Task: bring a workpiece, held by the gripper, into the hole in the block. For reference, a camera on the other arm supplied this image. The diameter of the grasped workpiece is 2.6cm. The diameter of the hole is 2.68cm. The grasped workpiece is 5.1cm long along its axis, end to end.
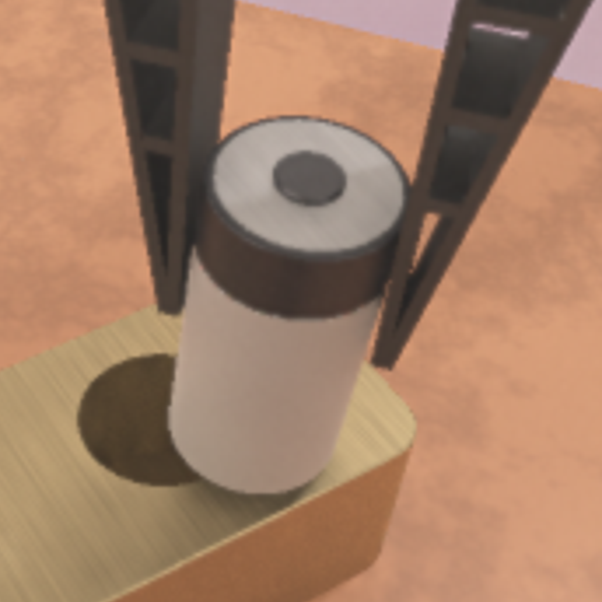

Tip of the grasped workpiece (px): [252, 425]
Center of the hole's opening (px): [161, 417]
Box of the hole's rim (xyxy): [77, 354, 246, 485]
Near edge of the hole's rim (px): [153, 486]
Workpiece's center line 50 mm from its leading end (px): [308, 182]
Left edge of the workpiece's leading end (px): [169, 415]
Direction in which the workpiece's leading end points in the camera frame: [-0.05, 0.59, 0.80]
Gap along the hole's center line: 3 mm
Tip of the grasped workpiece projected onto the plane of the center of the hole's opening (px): [251, 435]
